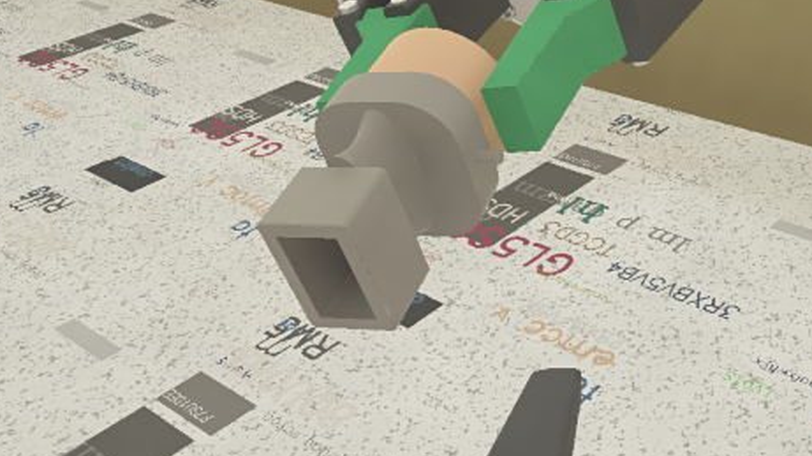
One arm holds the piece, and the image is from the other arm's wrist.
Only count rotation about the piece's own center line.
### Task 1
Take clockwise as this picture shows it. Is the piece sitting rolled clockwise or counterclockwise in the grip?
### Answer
Clockwise
